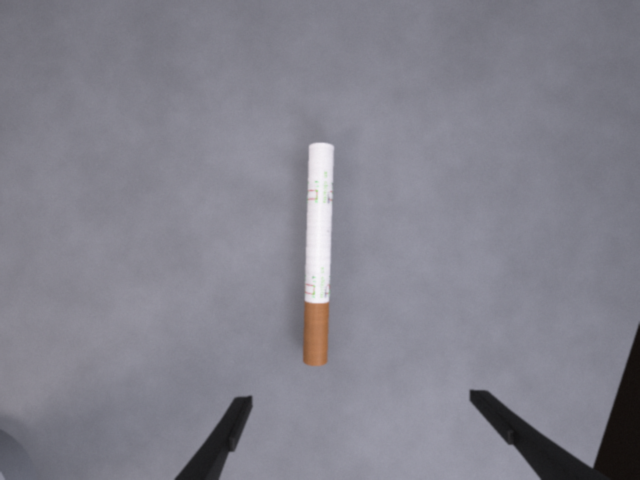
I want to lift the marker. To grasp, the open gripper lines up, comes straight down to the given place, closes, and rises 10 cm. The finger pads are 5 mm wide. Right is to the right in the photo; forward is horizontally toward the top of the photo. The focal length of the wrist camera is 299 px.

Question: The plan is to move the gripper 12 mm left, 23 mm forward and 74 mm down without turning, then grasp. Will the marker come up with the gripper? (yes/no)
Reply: yes

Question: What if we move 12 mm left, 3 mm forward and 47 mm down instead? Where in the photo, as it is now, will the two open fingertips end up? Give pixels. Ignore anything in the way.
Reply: (251, 350) and (408, 346)

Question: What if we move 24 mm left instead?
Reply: (197, 400) and (412, 394)
